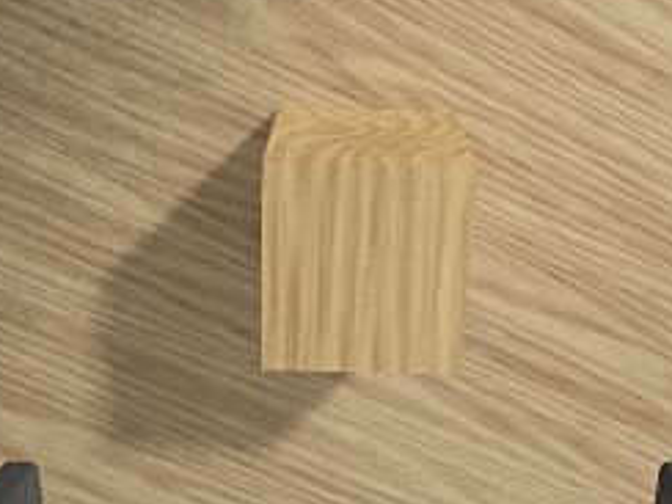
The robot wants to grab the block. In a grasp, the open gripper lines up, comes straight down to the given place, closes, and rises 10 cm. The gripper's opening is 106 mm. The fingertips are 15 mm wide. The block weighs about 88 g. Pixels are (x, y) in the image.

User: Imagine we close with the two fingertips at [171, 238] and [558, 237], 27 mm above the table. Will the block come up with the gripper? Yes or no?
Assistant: Yes
